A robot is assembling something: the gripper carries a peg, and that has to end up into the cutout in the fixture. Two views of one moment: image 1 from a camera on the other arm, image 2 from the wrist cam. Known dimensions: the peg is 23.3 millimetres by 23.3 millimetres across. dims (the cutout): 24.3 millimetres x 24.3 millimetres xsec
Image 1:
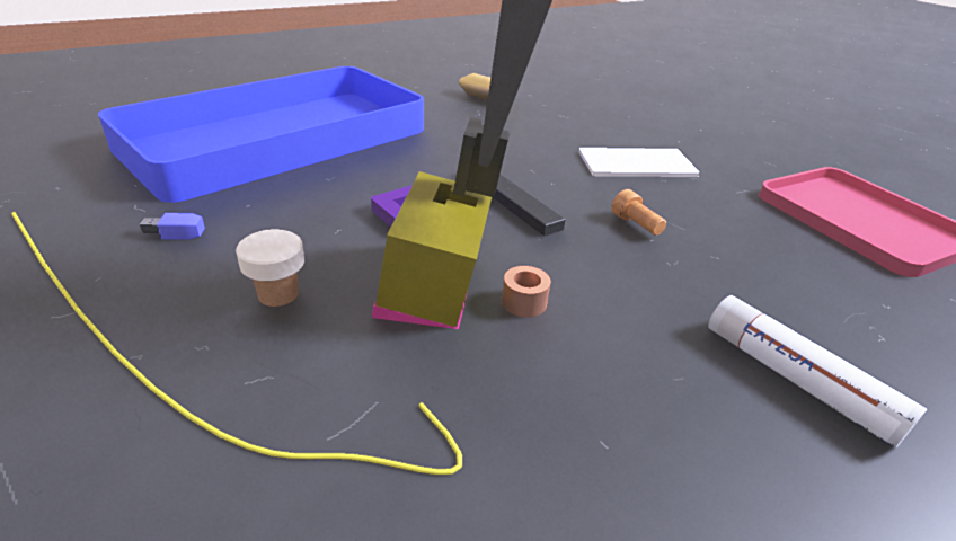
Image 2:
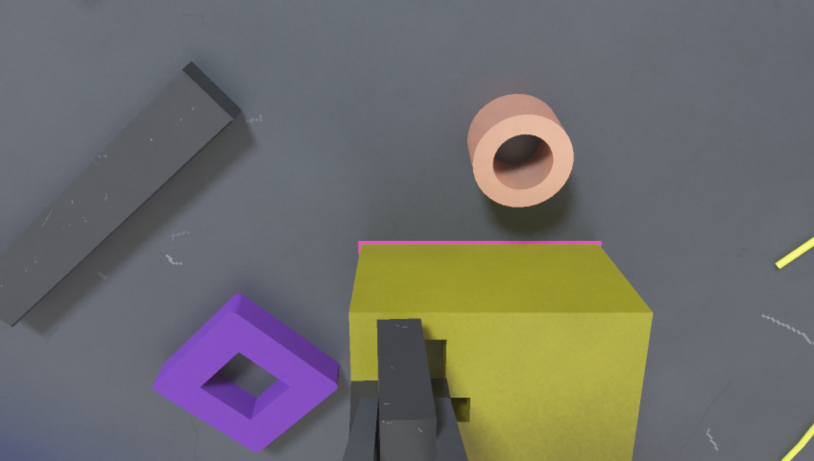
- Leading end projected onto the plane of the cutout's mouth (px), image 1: (473, 196)
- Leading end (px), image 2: (399, 361)
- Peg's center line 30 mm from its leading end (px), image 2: (405, 445)
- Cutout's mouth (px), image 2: (423, 381)
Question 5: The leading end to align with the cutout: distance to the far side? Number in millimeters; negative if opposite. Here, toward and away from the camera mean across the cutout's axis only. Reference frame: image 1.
-5.8
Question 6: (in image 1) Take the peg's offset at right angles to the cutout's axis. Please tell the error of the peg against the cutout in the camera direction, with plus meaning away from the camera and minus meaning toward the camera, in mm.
+5.8 mm
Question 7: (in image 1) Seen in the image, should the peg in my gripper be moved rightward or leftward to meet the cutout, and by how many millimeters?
Leftward, 9.3 mm
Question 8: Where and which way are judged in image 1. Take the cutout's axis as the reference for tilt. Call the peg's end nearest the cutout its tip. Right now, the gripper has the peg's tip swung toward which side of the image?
Right
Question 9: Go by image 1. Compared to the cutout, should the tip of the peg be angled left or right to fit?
Left.
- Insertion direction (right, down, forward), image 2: [0.00, -0.34, 0.94]
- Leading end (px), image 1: (475, 188)
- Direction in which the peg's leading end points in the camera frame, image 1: [-0.19, 0.76, 0.63]
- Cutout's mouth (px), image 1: (456, 197)
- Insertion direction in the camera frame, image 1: [-0.23, 0.78, 0.58]
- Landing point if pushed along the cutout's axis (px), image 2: (399, 350)
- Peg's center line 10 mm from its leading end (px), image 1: (478, 173)
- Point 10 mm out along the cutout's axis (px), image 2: (424, 405)
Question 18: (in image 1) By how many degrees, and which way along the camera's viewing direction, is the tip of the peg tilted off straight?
3.0° away from the camera
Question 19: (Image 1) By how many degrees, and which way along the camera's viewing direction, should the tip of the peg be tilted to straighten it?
3.0° toward the camera
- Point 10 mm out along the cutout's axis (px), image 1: (460, 182)
